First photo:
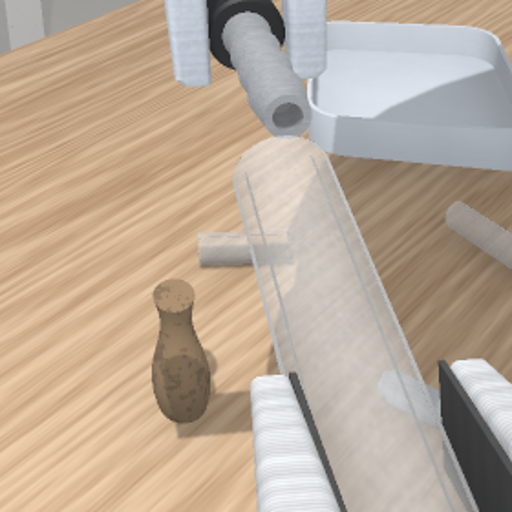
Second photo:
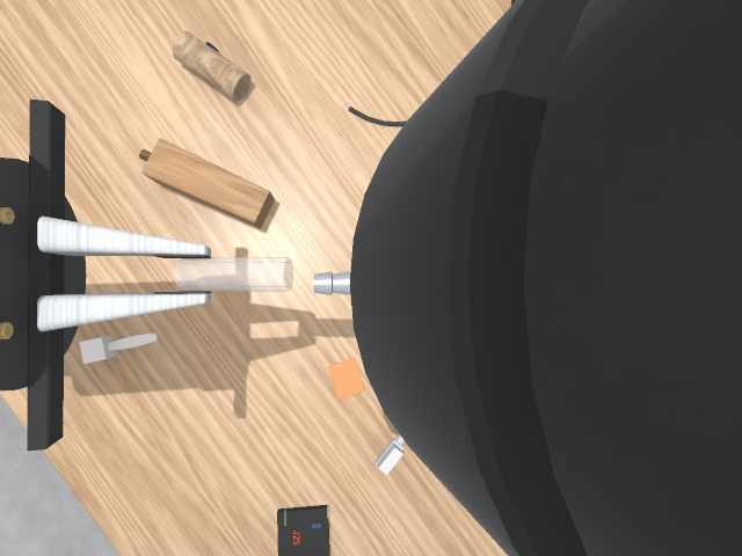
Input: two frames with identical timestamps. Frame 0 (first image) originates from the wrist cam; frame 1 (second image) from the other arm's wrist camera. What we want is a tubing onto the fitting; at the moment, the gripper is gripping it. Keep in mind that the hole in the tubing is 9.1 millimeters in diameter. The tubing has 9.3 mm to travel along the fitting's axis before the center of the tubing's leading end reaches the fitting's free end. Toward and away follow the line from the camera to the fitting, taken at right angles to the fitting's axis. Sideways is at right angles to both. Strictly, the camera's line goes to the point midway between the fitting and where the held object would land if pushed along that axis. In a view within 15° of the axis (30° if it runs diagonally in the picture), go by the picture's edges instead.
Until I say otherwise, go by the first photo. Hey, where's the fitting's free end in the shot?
x=287, y=117
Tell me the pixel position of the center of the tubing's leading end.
x=281, y=172
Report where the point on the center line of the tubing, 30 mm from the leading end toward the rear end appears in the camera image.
x=369, y=437
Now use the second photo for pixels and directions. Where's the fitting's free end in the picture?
x=314, y=283
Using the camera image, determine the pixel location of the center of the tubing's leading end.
x=288, y=274
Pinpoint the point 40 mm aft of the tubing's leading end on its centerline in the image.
x=185, y=274
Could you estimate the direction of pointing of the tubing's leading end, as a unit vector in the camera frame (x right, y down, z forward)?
[1.00, -0.01, -0.09]
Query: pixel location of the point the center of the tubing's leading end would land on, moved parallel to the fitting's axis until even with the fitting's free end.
x=314, y=274
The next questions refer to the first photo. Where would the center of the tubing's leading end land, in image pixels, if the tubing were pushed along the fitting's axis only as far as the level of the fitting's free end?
x=263, y=132
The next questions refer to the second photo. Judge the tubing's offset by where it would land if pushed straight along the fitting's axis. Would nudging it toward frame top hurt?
Yes
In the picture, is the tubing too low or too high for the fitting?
It's too high in the picture.
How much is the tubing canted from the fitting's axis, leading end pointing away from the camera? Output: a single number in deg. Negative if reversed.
-11
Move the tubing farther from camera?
No
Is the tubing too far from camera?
Yes
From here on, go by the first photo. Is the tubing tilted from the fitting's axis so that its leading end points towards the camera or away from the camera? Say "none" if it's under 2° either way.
towards
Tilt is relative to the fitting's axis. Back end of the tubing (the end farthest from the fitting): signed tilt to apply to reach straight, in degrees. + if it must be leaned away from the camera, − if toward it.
-10°
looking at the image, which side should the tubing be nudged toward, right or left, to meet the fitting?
right
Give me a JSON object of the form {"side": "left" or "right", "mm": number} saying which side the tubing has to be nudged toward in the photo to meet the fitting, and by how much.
{"side": "right", "mm": 4}
